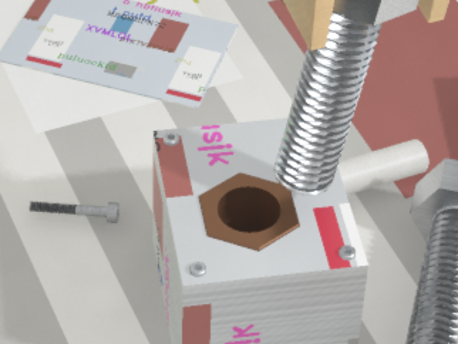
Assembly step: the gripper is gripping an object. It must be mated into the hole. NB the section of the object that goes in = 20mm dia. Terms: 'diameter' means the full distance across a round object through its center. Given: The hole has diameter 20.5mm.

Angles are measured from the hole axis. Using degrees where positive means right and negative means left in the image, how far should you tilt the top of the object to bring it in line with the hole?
-9°
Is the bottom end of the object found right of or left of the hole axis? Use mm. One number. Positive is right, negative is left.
16.5
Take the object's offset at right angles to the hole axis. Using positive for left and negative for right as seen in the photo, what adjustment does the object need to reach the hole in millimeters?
+16.5 mm
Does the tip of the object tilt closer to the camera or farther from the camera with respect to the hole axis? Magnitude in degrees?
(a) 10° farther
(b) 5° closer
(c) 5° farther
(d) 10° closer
b
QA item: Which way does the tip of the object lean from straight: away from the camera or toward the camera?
The tip leans 5° toward the camera.
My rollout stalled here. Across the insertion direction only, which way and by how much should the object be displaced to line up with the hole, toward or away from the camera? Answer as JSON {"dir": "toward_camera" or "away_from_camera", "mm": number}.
{"dir": "toward_camera", "mm": 7.3}
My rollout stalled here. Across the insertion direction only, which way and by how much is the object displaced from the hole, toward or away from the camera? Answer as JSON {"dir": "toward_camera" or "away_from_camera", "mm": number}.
{"dir": "away_from_camera", "mm": 7.3}
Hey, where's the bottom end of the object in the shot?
[302, 176]
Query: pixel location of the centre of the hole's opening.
[249, 209]
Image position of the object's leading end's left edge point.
[275, 170]
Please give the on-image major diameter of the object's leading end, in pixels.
56 px
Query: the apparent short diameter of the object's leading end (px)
36 px
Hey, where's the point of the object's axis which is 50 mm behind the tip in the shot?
[338, 54]
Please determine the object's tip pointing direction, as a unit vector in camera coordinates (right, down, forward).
[-0.21, 0.78, 0.59]
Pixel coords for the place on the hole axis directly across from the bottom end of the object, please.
[250, 188]
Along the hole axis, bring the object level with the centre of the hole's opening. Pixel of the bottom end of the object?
[301, 196]
